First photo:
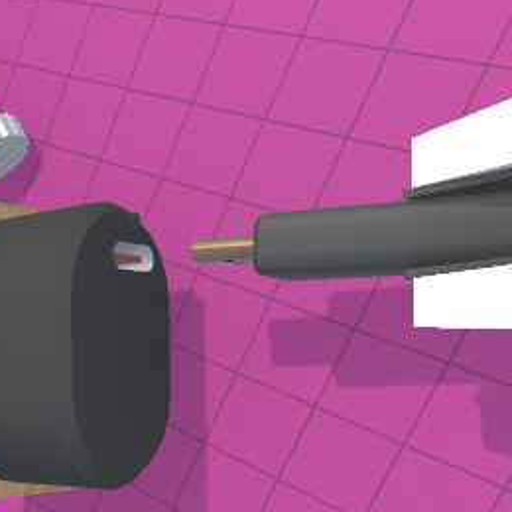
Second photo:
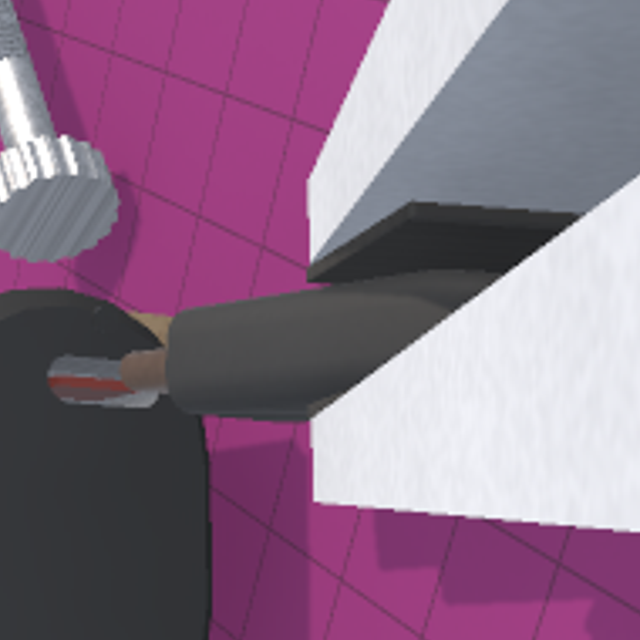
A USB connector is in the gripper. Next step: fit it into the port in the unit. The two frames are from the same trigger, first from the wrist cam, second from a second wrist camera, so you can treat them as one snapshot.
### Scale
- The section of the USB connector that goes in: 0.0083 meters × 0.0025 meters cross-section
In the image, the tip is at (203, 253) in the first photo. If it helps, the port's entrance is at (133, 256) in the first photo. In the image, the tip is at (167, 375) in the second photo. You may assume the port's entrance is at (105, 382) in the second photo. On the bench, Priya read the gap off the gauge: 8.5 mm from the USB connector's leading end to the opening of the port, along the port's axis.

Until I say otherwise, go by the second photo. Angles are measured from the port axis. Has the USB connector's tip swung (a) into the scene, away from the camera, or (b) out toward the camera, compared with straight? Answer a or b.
b

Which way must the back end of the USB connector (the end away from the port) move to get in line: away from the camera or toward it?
Toward it

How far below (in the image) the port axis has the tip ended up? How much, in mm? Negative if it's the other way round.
0.6

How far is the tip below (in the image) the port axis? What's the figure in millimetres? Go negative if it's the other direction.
0.6
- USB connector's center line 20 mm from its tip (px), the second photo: (381, 351)
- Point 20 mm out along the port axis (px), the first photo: (313, 233)
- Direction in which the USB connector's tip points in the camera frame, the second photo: [-0.69, -0.04, 0.72]

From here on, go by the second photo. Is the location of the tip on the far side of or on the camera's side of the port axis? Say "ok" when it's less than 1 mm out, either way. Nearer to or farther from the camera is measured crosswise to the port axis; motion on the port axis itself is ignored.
ok

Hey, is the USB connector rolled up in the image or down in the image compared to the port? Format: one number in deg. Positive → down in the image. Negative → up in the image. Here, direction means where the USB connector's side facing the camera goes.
0.0

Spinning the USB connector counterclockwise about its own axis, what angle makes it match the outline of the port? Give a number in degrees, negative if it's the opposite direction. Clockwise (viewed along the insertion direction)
0.0

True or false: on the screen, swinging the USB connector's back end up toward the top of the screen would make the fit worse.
False

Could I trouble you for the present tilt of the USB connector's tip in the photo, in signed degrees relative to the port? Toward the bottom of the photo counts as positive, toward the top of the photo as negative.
-4.2°
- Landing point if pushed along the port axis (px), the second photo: (103, 390)
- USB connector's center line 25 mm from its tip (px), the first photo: (477, 234)
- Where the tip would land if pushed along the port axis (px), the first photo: (133, 261)
